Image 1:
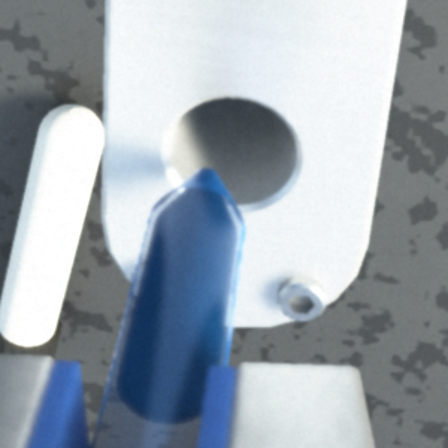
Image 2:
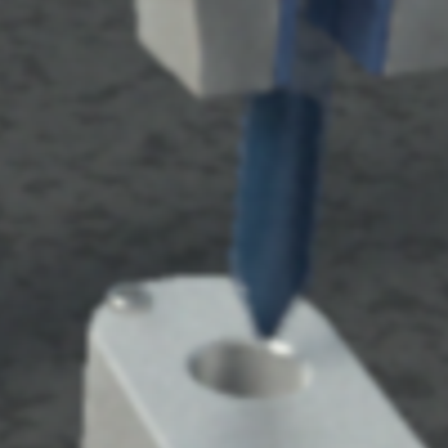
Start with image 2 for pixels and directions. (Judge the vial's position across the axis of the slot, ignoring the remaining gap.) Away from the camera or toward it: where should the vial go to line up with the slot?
Toward it
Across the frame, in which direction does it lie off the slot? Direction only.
right
